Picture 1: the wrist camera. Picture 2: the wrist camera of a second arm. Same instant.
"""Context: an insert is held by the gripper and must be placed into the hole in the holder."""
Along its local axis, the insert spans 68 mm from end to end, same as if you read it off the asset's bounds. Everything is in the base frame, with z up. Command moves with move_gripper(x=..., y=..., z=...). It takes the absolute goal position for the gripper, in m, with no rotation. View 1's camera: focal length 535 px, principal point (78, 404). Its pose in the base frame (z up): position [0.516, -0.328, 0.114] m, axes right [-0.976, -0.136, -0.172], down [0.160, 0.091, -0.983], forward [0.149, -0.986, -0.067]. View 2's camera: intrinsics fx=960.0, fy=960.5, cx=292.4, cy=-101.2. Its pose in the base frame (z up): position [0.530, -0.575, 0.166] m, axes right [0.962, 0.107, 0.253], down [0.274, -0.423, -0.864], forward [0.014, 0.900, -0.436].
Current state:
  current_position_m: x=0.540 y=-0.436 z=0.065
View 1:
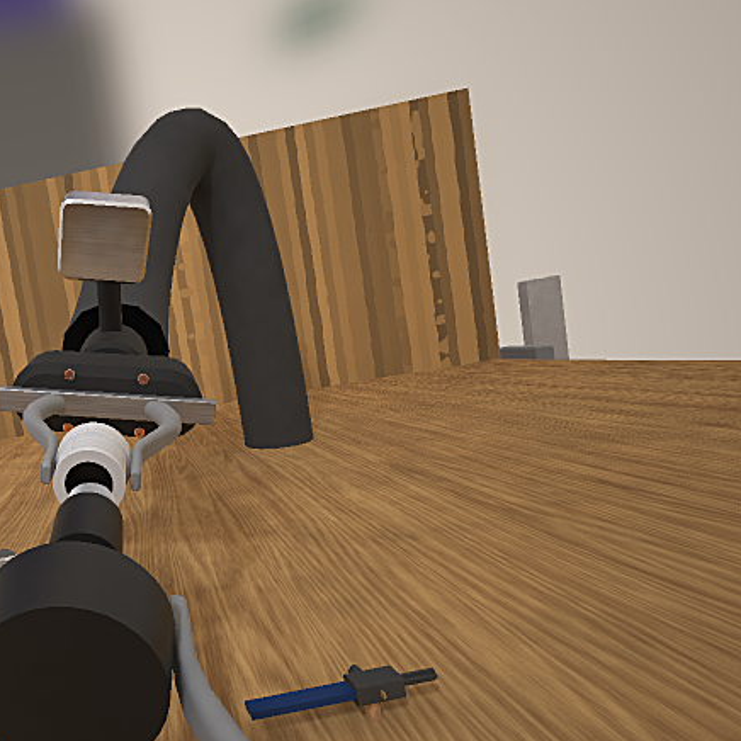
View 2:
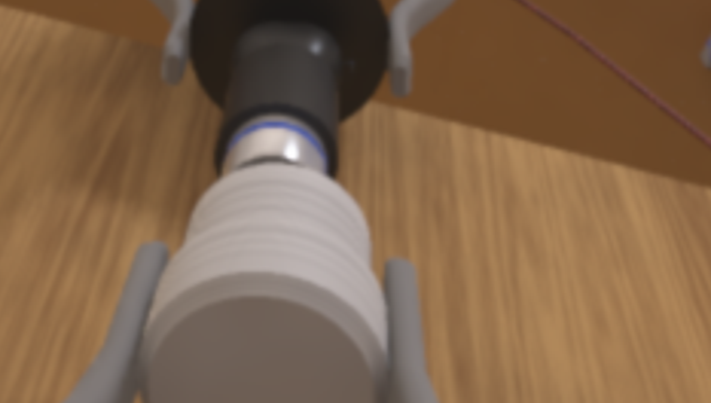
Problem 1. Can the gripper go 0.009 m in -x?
move_gripper(x=0.531, y=-0.436, z=0.065)

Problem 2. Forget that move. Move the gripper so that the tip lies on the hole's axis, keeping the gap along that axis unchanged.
move_gripper(x=0.541, y=-0.436, z=0.066)
